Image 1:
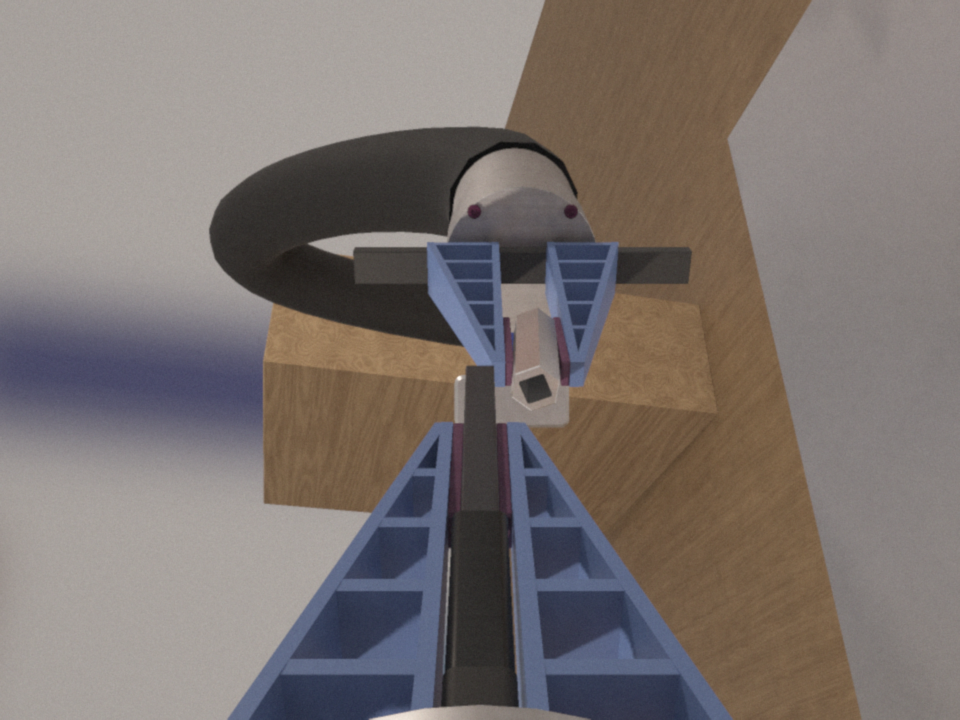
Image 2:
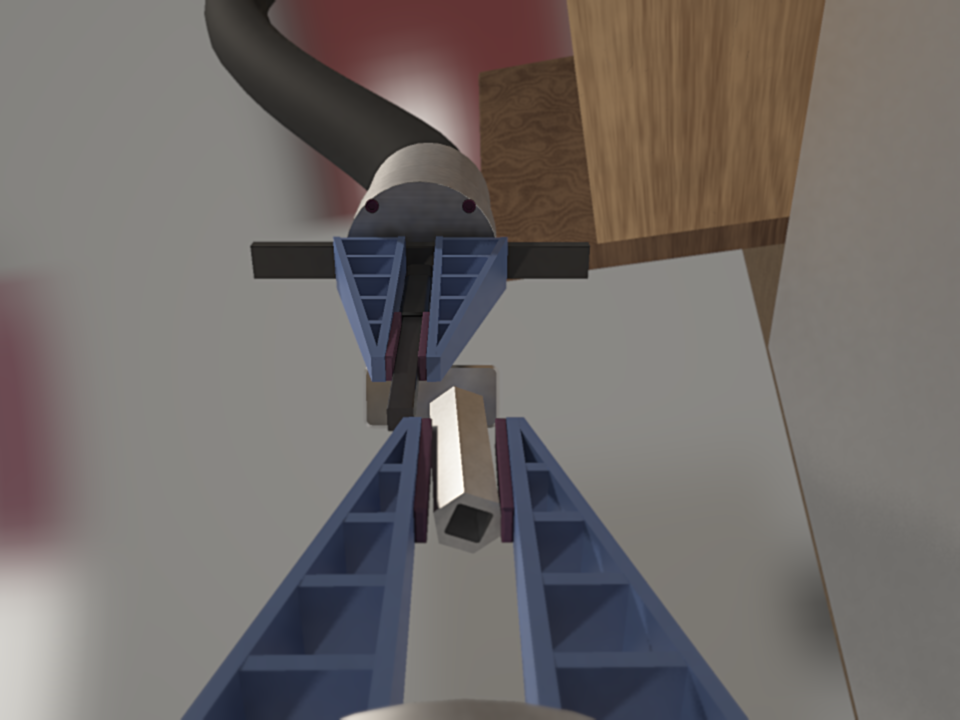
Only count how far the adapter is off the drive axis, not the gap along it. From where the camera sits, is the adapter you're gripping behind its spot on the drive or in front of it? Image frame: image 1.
Behind
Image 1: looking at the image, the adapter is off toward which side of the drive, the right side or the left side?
the right side
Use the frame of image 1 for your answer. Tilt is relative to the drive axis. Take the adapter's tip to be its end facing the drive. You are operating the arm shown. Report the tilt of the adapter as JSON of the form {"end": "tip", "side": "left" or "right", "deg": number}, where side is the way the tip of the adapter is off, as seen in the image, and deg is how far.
{"end": "tip", "side": "left", "deg": 3}
